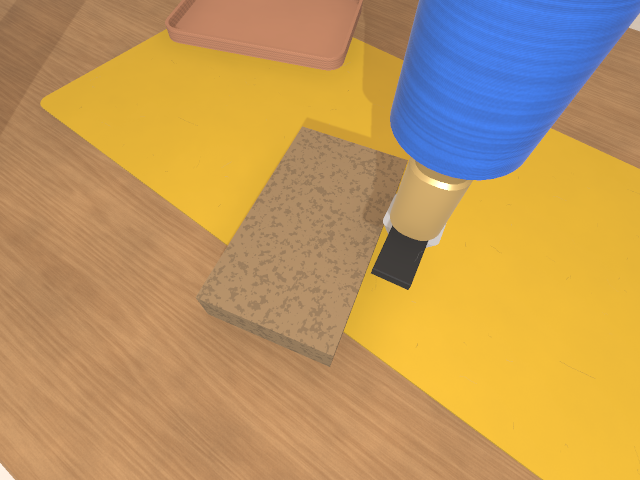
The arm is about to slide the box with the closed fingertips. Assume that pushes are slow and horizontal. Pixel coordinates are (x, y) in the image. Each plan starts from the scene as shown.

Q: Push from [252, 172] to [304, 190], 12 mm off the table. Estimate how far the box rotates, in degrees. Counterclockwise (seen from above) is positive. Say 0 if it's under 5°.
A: -13

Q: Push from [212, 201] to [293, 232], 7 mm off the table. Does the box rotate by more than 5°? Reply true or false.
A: false

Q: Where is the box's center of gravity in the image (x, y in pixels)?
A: [314, 232]

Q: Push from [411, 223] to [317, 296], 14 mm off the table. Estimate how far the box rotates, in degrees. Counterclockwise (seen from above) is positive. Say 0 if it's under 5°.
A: -16

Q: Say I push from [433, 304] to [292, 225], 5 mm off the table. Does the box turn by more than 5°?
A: No

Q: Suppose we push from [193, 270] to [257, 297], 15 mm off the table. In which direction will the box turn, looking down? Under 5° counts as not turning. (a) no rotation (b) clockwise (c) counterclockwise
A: c

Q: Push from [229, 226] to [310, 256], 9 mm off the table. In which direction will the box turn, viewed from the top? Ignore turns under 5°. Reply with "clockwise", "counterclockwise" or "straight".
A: counterclockwise

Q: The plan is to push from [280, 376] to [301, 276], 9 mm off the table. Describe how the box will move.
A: It slides along with almost no turn.

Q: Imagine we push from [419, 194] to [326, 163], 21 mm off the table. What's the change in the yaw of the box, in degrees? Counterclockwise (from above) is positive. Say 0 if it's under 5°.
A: 33

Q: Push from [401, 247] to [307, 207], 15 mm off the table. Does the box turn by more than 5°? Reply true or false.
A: true
